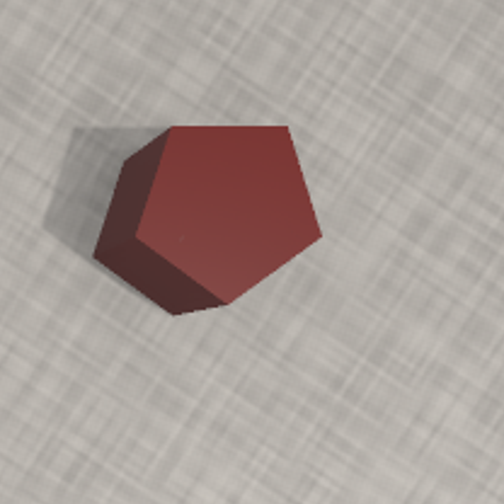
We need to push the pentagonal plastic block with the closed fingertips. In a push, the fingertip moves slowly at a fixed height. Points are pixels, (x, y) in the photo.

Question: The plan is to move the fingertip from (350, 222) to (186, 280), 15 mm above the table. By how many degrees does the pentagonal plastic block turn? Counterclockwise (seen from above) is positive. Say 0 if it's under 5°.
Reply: -60
